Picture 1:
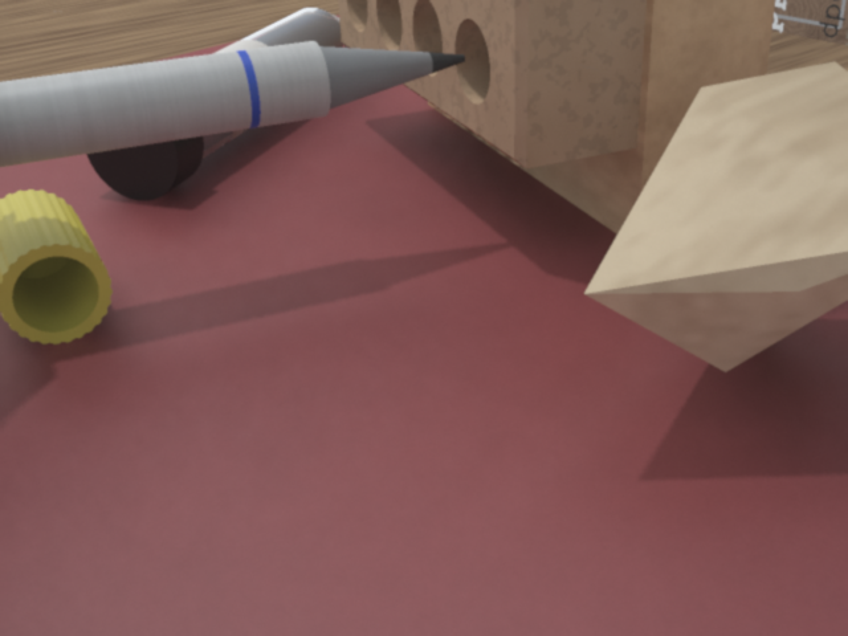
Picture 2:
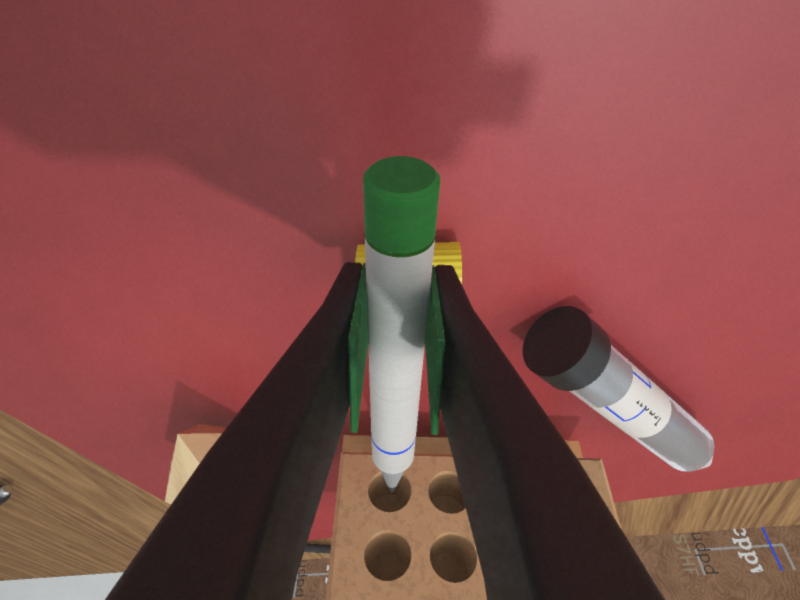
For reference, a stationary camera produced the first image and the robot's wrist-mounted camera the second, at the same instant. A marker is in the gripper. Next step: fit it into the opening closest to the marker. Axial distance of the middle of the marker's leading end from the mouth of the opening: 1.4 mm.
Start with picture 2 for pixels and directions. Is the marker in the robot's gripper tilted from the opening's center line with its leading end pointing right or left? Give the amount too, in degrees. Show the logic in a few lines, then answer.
Leading end at (391, 490)
50 mm back along its center line: (394, 421)
If it were straight, that would be at (393, 420)
The difference has a component of 0.6 px right
At about 3.35 px/mm, that's 0.6 / 3.35 = 0.2 mm
Its rear end leans asin(0.2 / 50) = 0° that way
Final answer: 0°
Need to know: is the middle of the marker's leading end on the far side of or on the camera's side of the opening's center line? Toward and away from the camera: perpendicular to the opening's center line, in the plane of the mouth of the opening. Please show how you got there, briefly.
Picture 2: leading end at (391, 490), opening at (389, 490)
Picture 1: leading end at (463, 58), opening at (472, 61)
Let g be the gap along the axis, d the offset away from picture 2's camera, and s the offset to the right in picture 2
s ≈ 0.8 mm
In picture 2 it looks -0.1 mm out along the axis: 0.39 g + 0.92 d = -0.1
In picture 1 it looks 1.5 mm out along the axis: 0.91 g + 0.11 d + 0.39 s = 1.5
Solving: g = 1.4 mm, d = -0.7 mm
Final answer: camera's side
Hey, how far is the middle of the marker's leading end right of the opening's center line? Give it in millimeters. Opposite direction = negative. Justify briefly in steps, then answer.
Leading end at (391, 490), opening at (389, 490)
Gap along the axis ≈ 1.4 mm
Pushed straight in, it lands at (391, 492)
Its miss has a component of 2.1 px right
Scale that way ≈ 2.68 px/mm
Offset = 2.1 / 2.68 = 0.8 mm
Final answer: 0.8
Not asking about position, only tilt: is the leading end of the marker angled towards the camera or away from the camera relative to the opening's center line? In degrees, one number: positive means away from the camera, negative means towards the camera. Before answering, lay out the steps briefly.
If it were straight, the marker would be seen about 23° from end-on
It's seen about 23° from end-on
Its rear end leans 23 - 23 = 0°
Final answer: 0
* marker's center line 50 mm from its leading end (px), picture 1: (208, 94)
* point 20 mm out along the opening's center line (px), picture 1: (375, 76)
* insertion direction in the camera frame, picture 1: [0.92, -0.22, 0.32]
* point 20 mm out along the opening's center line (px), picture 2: (390, 466)
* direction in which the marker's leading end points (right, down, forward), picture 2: [-0.02, 0.69, 0.73]
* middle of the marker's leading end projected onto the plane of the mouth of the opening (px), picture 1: (470, 57)
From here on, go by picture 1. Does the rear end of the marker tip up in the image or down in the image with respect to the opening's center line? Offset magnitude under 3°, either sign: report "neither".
neither
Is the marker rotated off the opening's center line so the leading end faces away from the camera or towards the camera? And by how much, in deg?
0°
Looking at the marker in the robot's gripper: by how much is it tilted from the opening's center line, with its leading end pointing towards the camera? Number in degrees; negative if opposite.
0
